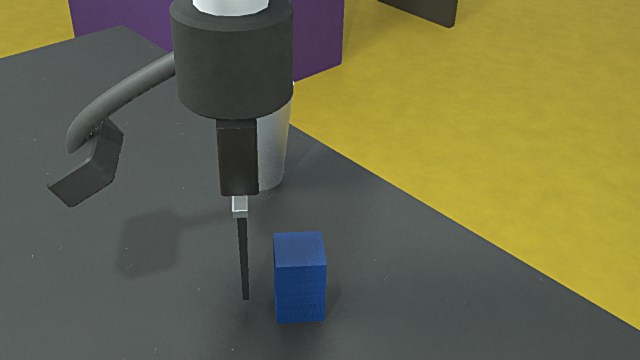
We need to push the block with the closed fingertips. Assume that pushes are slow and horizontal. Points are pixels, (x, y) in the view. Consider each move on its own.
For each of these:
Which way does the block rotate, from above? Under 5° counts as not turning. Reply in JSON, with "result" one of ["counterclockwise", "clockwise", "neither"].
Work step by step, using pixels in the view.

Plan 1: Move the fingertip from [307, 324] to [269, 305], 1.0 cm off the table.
Center of mass: [298, 277]
Looking along the push, its line passes 2.3 cm left of the center of mass.
Pushing on the left turns it clockwise.
Answer: {"result": "clockwise"}

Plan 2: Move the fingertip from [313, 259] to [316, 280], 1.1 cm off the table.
Center of mass: [298, 277]
Looking along the push, its line passes 1.6 cm left of the center of mass.
Pushing on the left turns it clockwise.
Answer: {"result": "clockwise"}

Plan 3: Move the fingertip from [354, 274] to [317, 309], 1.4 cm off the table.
Center of mass: [298, 277]
Looking along the push, its line passes 2.4 cm left of the center of mass.
Pushing on the left turns it clockwise.
Answer: {"result": "clockwise"}
